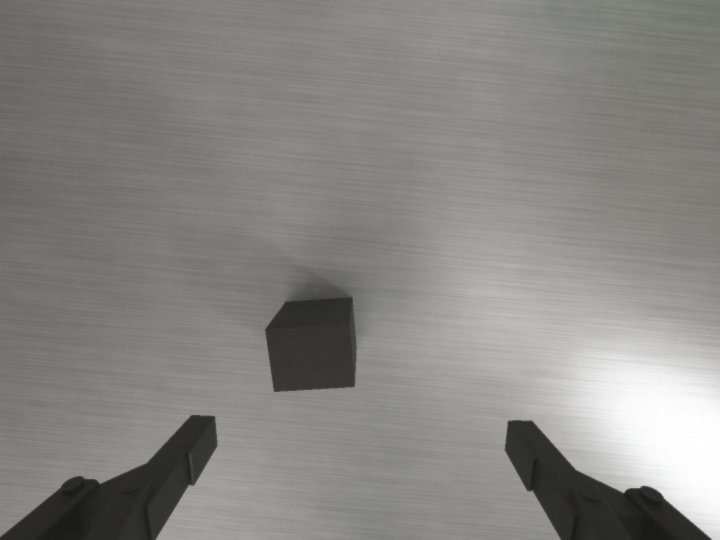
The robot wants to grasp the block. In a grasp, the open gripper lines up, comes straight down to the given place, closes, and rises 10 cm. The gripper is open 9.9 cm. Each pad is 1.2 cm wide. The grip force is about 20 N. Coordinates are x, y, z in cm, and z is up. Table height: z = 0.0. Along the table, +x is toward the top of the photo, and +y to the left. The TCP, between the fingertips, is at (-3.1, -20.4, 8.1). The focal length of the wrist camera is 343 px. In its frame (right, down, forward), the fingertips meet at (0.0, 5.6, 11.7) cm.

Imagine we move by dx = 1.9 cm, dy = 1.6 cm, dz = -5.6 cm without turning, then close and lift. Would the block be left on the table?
No.

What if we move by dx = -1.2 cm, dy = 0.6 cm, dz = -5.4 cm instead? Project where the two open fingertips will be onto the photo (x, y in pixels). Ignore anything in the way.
(251, 380) and (447, 382)

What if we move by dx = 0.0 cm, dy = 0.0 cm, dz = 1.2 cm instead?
(200, 457) and (522, 462)

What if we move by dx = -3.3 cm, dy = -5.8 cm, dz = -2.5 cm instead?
(381, 459) and (611, 463)
